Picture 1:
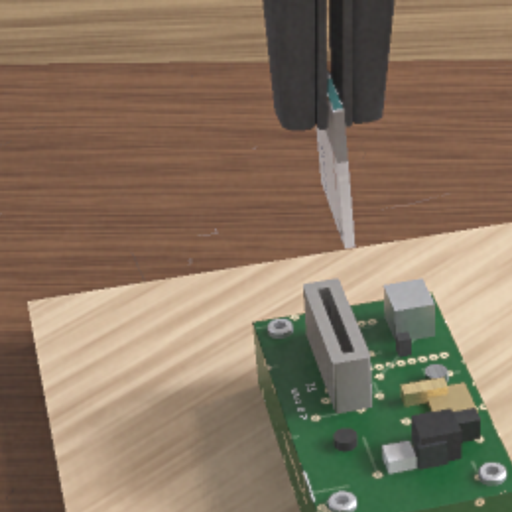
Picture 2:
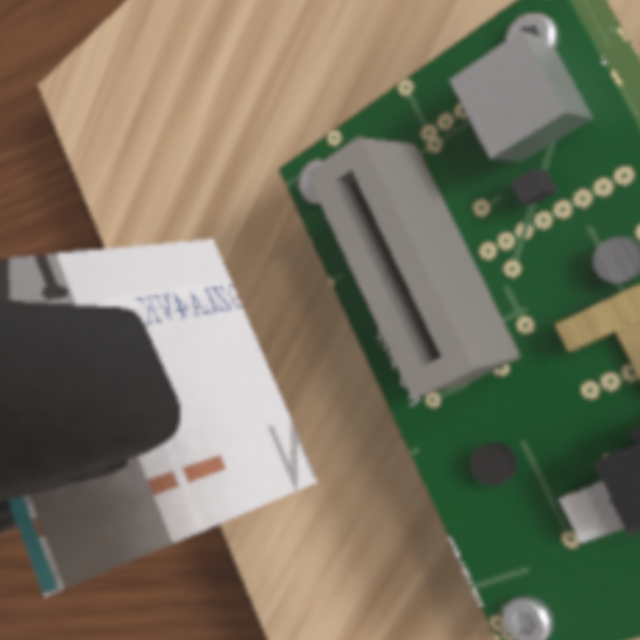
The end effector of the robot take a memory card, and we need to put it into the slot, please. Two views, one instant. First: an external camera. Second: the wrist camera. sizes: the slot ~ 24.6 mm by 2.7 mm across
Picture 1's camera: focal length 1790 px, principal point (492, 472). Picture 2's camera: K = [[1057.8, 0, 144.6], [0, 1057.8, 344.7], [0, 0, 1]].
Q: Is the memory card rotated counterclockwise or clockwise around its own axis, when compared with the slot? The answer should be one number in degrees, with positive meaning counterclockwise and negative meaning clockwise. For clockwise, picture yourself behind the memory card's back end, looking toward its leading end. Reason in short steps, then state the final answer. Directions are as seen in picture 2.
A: Across its leading end, its midline runs from (206, 244) to (309, 484)
Matched to the slot, that would run from (203, 246) to (312, 483)
So it's rolled about 2° clockwise
Final answer: -2
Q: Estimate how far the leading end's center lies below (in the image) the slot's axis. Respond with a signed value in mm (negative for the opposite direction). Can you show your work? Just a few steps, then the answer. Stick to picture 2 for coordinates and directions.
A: Leading end at (256, 362), slot at (386, 266)
Gap along the axis ≈ 32.9 mm
Pushed straight in, it lands at (419, 333)
Its miss has a component of 70.4 px down in the image
Scale that way ≈ 8.64 px/mm
Offset = 70.4 / 8.64 = 8.1 mm
Final answer: 8.1
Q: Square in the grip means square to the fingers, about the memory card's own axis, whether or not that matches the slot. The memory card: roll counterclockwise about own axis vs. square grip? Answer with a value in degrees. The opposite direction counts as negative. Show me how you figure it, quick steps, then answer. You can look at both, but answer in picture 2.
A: Across its leading end, its midline runs from (206, 244) to (309, 484)
Square in the fingers, that would run from (200, 248) to (316, 481)
So it's rolled about 4° clockwise
Final answer: -4
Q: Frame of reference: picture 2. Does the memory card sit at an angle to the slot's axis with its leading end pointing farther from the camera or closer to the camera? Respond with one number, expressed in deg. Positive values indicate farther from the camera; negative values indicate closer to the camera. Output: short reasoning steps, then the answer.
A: Leading end at (256, 362)
10 mm back along its center line: (188, 379)
If it were straight, that would be at (189, 373)
The difference has a component of 1.6 px farther from the camera
At about 9.29 px/mm, that's 1.6 / 9.29 = 0.2 mm
Its back end leans asin(0.2 / 10) = 1° that way, so its leading end points closer to the camera
Final answer: -1
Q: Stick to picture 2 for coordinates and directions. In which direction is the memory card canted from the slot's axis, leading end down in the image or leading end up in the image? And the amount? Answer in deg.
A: Up, 2°
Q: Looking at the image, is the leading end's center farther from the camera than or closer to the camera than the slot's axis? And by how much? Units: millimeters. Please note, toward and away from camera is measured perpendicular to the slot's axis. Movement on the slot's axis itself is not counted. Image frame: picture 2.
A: Closer, 3.1 mm
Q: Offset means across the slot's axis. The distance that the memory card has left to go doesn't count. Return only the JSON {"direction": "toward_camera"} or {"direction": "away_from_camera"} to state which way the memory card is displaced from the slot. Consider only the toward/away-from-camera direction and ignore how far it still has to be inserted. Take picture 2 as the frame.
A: {"direction": "toward_camera"}
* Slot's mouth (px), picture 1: (335, 319)
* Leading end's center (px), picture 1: (337, 214)
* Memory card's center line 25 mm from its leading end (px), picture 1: (328, 108)
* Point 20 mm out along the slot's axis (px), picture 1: (331, 243)
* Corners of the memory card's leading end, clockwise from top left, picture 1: (321, 182), (331, 180), (355, 247), (344, 249)
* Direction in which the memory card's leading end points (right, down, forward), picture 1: [0.01, 0.72, 0.69]
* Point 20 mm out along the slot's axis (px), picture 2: (293, 272)
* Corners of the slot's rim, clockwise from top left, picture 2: (334, 181), (351, 169), (441, 357), (422, 366)
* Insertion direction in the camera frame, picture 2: [0.65, -0.09, 0.76]
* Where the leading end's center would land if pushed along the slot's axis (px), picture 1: (345, 343)
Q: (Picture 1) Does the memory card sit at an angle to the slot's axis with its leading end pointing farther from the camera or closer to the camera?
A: Farther
